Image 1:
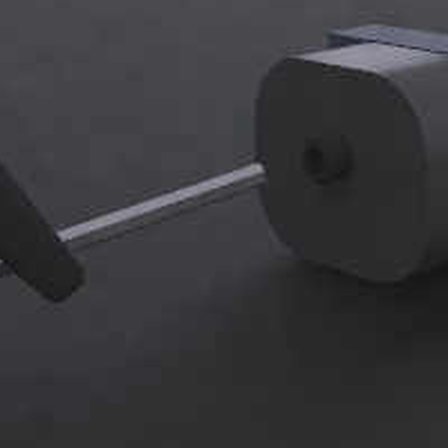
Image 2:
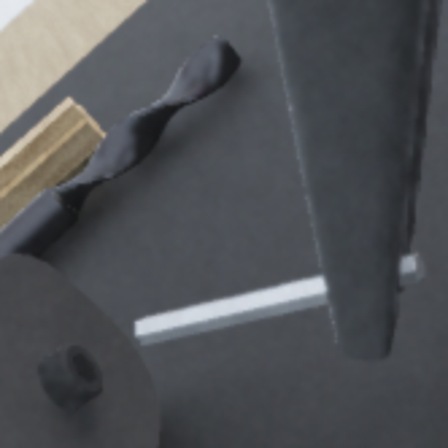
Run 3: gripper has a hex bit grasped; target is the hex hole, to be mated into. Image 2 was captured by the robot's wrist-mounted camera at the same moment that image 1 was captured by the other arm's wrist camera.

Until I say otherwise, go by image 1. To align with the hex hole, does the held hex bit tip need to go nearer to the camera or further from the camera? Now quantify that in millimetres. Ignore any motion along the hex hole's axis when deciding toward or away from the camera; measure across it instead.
0 mm

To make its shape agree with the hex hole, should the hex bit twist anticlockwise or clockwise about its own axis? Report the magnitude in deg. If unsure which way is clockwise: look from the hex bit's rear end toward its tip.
Can't tell exactly from this view: somewhere between 14 degrees clockwise and 14 degrees anticlockwise. I'd look again from closer, or from another side.

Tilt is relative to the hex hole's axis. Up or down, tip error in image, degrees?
Up 4°

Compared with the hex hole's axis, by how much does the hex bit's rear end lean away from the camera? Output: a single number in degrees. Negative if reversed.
+18

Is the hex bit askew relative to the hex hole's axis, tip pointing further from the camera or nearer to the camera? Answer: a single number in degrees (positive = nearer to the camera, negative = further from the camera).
+18
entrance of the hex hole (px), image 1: (315, 160)
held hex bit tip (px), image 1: (262, 173)
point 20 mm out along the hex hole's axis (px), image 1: (184, 196)
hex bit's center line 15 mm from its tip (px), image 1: (146, 214)
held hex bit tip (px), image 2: (142, 332)
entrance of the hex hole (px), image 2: (84, 368)
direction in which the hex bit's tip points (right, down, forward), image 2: [-0.88, 0.21, 0.42]
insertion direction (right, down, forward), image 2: [-0.81, 0.50, 0.30]
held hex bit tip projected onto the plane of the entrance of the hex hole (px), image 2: (83, 369)
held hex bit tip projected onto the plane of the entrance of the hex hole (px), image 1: (314, 159)
